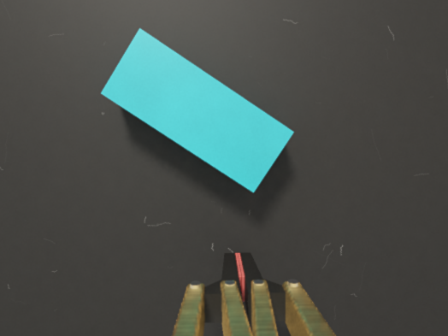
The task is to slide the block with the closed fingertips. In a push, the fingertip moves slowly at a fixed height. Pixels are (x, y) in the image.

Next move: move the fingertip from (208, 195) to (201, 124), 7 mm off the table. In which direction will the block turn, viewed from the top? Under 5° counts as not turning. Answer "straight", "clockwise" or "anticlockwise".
anticlockwise
